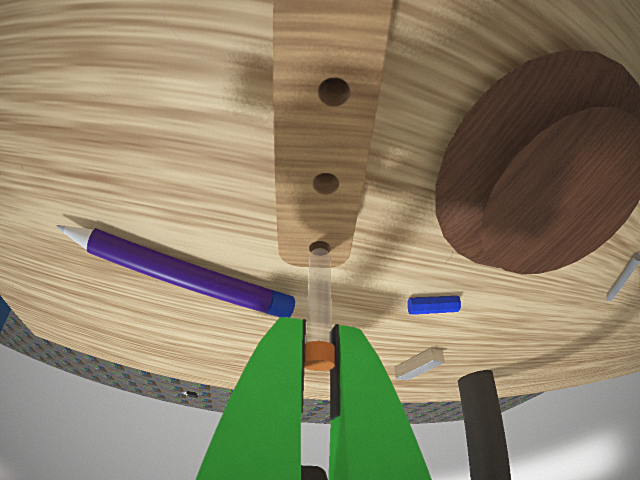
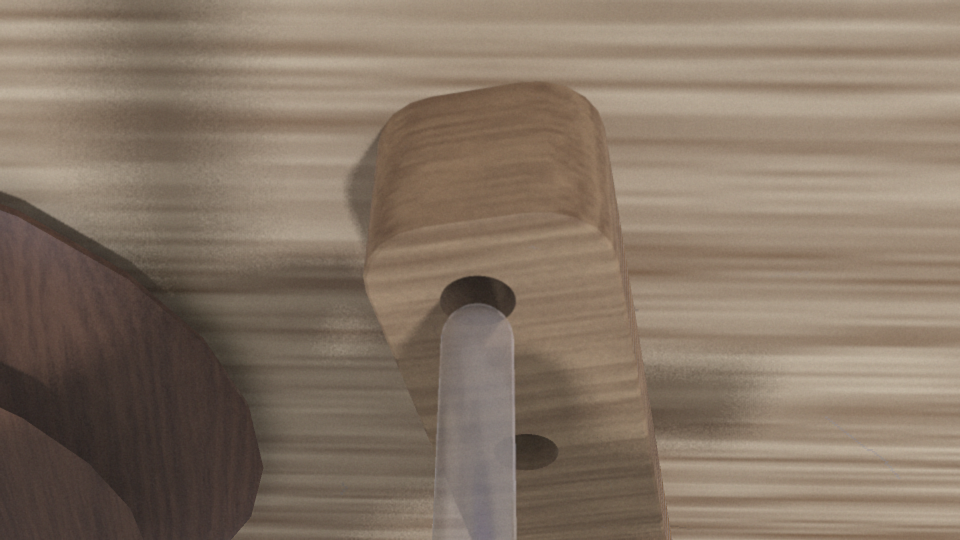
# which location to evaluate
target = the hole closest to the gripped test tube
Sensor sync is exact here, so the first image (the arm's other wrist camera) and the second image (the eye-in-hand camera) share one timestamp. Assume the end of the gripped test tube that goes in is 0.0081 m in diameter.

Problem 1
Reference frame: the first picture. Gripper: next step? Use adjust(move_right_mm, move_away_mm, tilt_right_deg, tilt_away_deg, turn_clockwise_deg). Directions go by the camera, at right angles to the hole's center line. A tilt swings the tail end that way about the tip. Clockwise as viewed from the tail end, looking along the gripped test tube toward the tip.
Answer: adjust(-0.1, 0.3, 0, 0, 0)
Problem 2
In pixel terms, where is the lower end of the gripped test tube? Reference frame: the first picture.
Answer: (320, 251)
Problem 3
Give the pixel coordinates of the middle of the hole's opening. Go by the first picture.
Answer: (319, 248)
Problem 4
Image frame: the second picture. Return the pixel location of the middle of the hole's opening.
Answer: (478, 301)
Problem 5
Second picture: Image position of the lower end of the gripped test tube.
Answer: (477, 312)
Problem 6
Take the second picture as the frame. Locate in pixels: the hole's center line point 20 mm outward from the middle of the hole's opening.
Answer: (475, 449)
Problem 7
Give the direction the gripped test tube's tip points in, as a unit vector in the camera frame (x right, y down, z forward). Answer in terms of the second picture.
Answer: [0.01, -0.73, 0.68]
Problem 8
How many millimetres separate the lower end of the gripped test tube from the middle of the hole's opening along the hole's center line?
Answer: 1 mm
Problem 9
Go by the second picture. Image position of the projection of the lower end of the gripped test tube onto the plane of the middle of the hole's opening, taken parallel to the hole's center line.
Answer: (477, 302)
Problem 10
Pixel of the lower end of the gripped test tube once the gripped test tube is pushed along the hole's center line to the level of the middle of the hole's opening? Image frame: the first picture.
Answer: (320, 248)
